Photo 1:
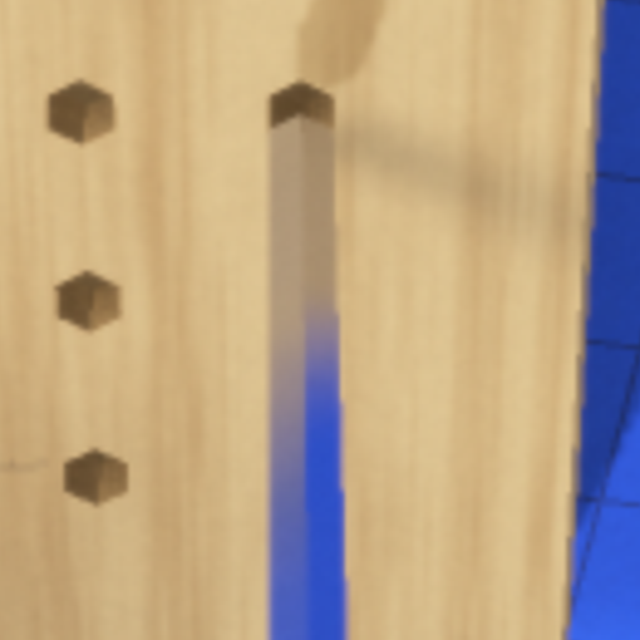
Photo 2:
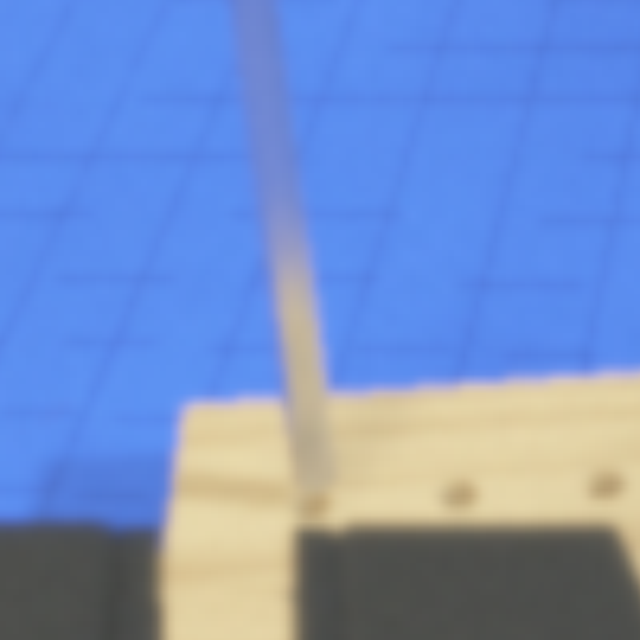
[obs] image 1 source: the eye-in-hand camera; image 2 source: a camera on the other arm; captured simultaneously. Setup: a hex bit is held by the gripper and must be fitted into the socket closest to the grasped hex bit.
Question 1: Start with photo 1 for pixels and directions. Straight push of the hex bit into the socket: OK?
Yes. It's lined up and straight, so guide it straight in.
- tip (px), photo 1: (301, 143)
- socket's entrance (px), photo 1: (301, 113)
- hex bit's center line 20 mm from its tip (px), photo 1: (304, 425)
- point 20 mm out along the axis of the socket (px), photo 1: (298, 384)
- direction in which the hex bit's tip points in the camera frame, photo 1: [-0.01, -0.54, 0.84]
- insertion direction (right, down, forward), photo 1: [0.00, -0.53, 0.85]
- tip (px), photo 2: (315, 483)
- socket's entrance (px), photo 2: (312, 504)
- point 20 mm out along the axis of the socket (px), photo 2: (277, 266)
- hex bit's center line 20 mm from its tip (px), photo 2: (284, 241)
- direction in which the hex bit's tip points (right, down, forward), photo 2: [0.12, 0.90, 0.42]
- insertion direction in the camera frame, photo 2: [0.13, 0.89, 0.43]
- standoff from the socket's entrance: 1.8 mm
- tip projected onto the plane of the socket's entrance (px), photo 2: (318, 503)
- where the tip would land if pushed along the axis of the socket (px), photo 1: (301, 121)
